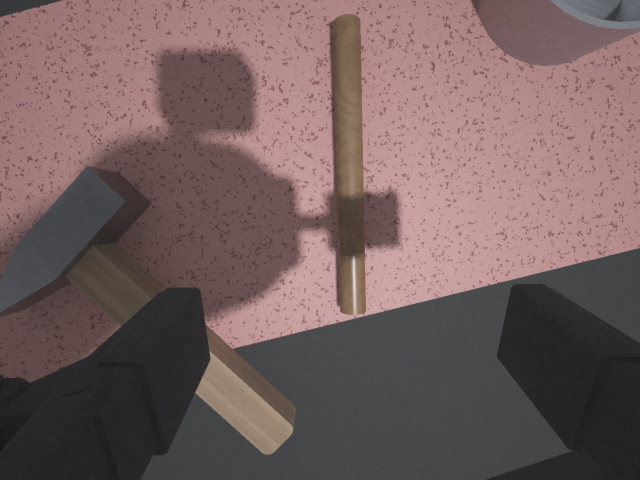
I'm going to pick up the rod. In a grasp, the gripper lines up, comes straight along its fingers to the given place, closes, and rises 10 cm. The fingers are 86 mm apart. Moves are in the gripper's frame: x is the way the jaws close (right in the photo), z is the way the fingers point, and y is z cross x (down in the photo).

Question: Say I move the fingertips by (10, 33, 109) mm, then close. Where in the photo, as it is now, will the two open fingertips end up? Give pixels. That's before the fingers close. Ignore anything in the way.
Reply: (283, 270) and (417, 269)

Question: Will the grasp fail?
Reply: Yes.
